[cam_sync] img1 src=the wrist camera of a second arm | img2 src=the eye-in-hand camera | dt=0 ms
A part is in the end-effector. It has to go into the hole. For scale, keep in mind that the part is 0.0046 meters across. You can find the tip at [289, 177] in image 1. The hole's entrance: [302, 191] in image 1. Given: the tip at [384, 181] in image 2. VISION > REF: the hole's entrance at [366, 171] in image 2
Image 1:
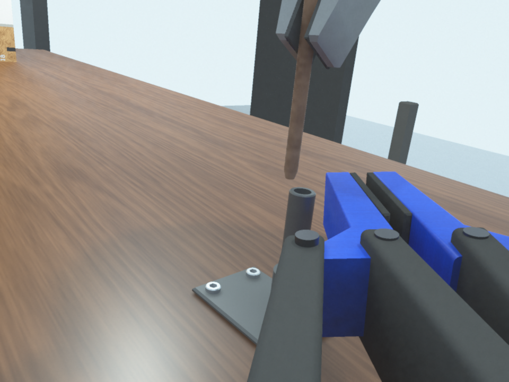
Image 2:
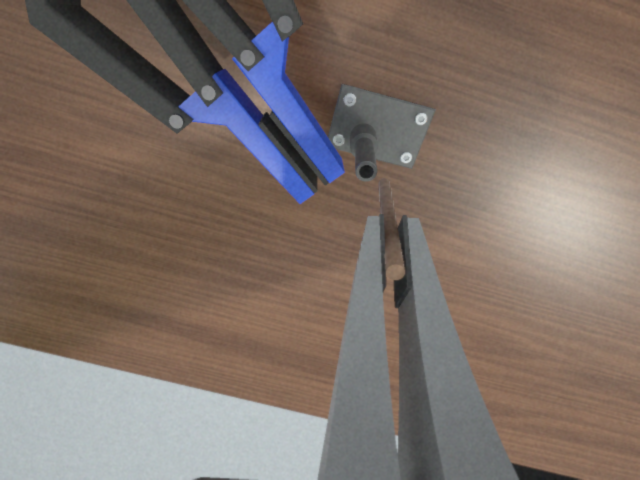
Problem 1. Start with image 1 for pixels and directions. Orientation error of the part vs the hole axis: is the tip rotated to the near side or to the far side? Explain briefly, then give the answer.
If it were straight, the part would be seen about 73° from end-on
It's seen about 68° from end-on
Its tail end leans 73 - 68 = 5° to the near side, so its tip points to the far side
So: Far side
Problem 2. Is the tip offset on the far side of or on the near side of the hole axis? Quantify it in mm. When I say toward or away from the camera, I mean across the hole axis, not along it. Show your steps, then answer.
Image 1: tip at [289, 177], hole at [302, 191]
Image 2: tip at [384, 181], hole at [366, 171]
Let g be the gap along the axis, d the offset away from image 1's camera, and s the offset to the right in image 1
s ≈ -4.7 mm
In image 1 it looks 3.8 mm out along the axis: 0.95 g + 0.32 d + 0.01 s = 3.8
In image 2 it looks 4.6 mm out along the axis: 0.39 g + 0.87 d + 0.3 s = 4.6
Solving: g = 2.0 mm, d = 6.0 mm
So: Far side, 6.0 mm
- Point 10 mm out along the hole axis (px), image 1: [306, 161]
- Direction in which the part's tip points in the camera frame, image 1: [-0.08, 0.91, 0.40]
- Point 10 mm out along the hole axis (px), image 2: [367, 182]
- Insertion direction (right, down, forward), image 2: [0.07, -0.54, 0.84]
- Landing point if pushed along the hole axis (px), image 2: [383, 179]
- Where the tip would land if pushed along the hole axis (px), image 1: [289, 183]
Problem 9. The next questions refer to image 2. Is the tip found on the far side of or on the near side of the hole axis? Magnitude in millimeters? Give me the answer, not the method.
Far side, 4.4 mm
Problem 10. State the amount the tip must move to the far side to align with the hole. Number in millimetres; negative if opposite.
-4.4
